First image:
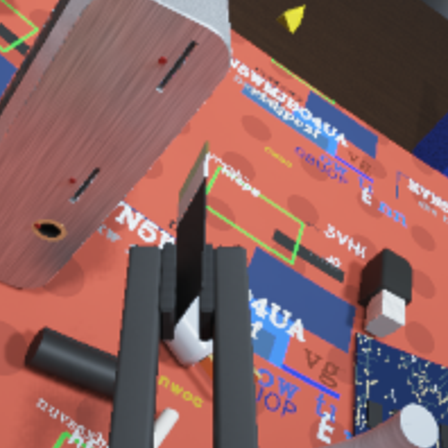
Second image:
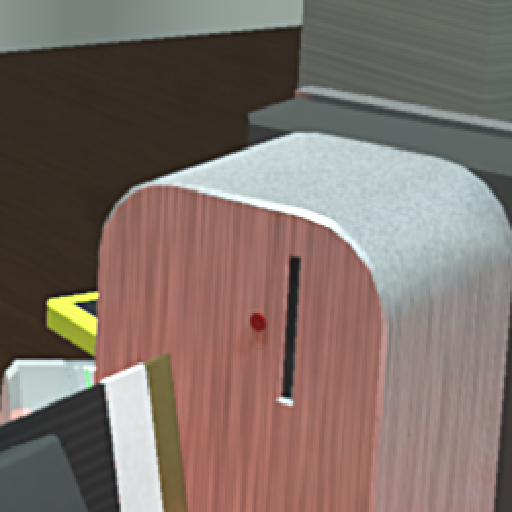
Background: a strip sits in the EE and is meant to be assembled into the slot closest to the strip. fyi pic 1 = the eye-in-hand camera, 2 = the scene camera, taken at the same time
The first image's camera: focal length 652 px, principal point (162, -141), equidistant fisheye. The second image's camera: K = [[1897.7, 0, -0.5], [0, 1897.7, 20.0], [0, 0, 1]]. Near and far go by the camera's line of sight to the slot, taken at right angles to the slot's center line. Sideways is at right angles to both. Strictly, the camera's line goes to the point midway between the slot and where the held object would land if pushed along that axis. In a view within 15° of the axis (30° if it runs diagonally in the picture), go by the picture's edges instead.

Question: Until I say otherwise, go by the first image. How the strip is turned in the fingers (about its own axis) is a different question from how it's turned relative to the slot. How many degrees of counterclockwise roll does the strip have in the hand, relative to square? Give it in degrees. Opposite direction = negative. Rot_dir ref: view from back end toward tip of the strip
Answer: -19
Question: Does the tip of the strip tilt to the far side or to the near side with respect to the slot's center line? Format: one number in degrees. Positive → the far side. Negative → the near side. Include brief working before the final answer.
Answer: Tip at (193, 167)
30 mm back along its center line: (186, 286)
If it were straight, that would be at (192, 287)
The difference has a component of 1.7 px to the near side
At about 3.26 px/mm, that's 1.7 / 3.26 = 0.5 mm
Its back end leans asin(0.5 / 30) = 1° that way, so its tip points to the far side
Answer: 1
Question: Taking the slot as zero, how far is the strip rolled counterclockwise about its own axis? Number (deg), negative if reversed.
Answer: 11
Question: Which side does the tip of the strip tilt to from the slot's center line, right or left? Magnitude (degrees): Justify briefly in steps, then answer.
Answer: Tip at (193, 167)
30 mm back along its center line: (186, 286)
If it were straight, that would be at (192, 287)
The difference has a component of 5.6 px left
At about 6.11 px/mm, that's 5.6 / 6.11 = 0.9 mm
Its back end leans asin(0.9 / 30) = 2° that way, so its tip points right
Answer: Right, 2°
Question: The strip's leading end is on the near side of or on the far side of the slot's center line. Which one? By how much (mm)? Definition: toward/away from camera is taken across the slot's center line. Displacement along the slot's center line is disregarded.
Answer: Far side, 3.8 mm
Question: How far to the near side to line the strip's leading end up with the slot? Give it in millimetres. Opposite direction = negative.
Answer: 3.8
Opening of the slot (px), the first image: (176, 67)
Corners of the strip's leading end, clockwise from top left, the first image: (205, 140), (209, 141), (182, 192), (179, 192)
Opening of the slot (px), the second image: (289, 329)
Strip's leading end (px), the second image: (177, 434)
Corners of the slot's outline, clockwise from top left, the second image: (288, 256), (298, 259), (290, 402), (279, 398)
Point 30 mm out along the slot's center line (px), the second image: (130, 407)
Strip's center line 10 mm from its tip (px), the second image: (113, 465)
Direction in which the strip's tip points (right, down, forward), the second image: [0.66, -0.12, 0.74]
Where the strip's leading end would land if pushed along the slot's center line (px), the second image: (332, 352)
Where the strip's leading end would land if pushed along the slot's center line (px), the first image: (194, 80)
